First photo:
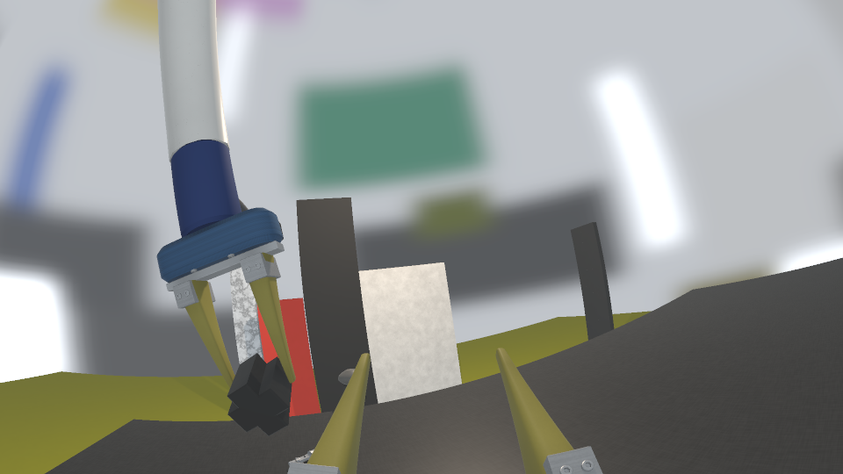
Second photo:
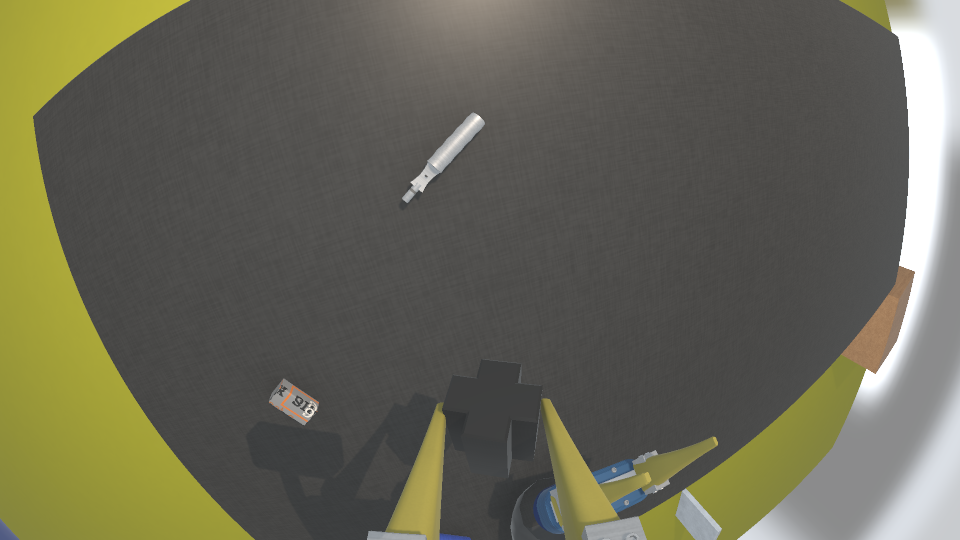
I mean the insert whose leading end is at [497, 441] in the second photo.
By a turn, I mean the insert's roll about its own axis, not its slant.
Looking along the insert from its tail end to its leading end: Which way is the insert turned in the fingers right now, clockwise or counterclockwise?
Clockwise
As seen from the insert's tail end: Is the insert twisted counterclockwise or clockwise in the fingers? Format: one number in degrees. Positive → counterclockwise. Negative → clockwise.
-13
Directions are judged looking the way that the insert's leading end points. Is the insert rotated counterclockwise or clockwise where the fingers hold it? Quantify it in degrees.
Clockwise, 13°
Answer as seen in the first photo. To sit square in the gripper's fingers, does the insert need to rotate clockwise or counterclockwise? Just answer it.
Clockwise
